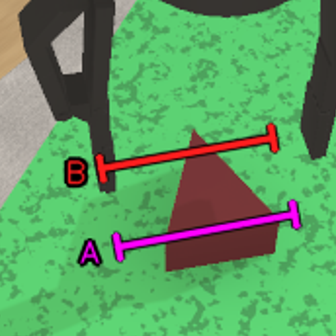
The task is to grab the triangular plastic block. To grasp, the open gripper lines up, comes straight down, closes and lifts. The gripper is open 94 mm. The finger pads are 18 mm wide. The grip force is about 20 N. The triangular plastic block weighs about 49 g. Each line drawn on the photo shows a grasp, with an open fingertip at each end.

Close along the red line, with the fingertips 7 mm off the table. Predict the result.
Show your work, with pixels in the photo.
Open fingertips: [101, 168] and [272, 137]
Way in: clear.
The fingers overlap it by 22 mm from their tips.
Width at the pads: 6 mm
Once gripped, the pads press on it about 25° from head-on.
Weight: about 49 g
Center of mass: [211, 211], 40 mm horizontally from the middle of where it's gripped
The pads can hold that.
Answer: It's held firmly, and lifts cleanly.
